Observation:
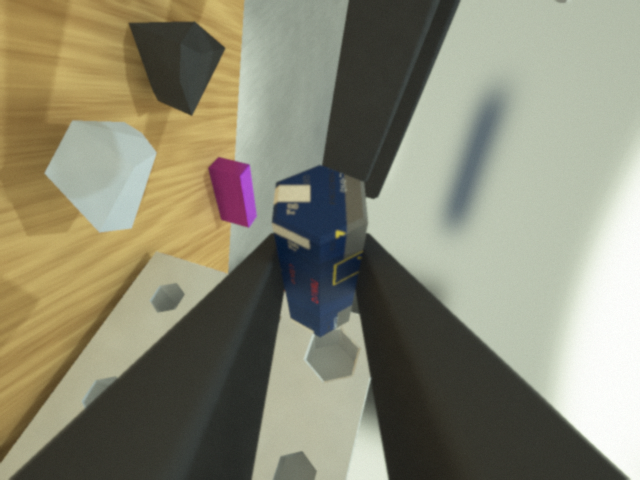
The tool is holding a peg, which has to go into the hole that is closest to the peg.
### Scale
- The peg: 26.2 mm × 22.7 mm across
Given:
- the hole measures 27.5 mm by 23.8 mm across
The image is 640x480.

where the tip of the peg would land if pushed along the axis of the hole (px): (320, 341)
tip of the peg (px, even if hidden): (320, 306)
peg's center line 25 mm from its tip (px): (320, 277)
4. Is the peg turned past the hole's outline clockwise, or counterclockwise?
counterclockwise
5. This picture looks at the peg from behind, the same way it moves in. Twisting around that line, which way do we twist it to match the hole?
Clockwise.
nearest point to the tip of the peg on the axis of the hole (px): (336, 321)
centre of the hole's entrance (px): (332, 353)
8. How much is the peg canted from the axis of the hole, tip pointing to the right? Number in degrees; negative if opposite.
0
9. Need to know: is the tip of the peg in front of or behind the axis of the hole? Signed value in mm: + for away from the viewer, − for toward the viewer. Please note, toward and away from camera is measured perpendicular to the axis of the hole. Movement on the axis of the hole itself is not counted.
6
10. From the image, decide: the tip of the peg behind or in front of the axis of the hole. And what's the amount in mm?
6 mm behind
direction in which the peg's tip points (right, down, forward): [0.00, 0.57, 0.82]
